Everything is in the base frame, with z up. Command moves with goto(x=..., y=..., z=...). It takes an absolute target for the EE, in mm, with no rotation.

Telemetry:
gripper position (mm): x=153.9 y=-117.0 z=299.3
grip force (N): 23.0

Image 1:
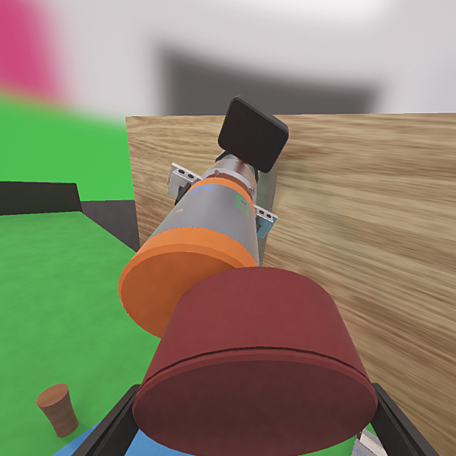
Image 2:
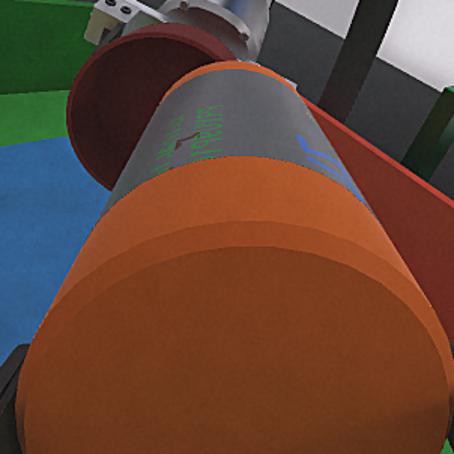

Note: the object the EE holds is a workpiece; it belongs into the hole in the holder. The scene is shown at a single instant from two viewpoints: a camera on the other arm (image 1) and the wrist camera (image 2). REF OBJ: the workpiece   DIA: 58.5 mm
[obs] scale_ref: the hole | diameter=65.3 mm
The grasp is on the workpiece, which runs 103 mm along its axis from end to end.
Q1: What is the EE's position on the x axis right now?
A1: 153.9
